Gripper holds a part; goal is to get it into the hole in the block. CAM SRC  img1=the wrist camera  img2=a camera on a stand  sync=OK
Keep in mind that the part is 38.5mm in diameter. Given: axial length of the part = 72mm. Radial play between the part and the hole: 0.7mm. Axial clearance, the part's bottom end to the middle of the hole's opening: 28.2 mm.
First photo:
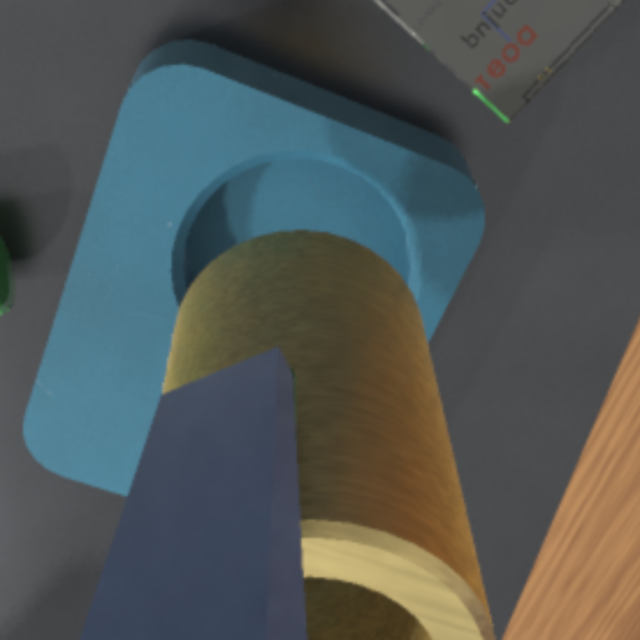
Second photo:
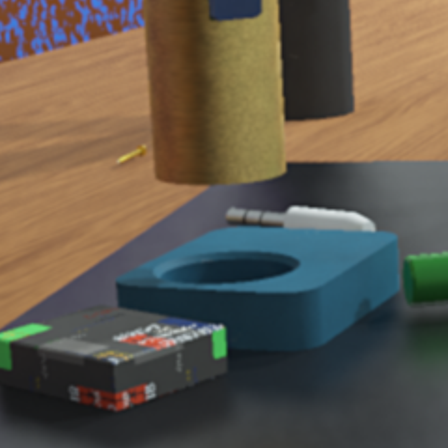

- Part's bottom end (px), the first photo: (299, 348)
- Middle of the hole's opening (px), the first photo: (296, 274)
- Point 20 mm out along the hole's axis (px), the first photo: (297, 325)
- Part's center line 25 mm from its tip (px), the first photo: (300, 434)
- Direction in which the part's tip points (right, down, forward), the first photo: [0.00, -0.54, 0.84]
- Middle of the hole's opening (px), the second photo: (226, 267)
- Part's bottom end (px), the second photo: (220, 173)
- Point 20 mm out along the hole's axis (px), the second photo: (222, 200)
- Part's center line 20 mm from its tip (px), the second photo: (216, 105)
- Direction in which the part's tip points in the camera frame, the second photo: [0.05, 0.96, 0.27]
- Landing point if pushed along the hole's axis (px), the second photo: (226, 267)
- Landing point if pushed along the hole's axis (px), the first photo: (297, 273)
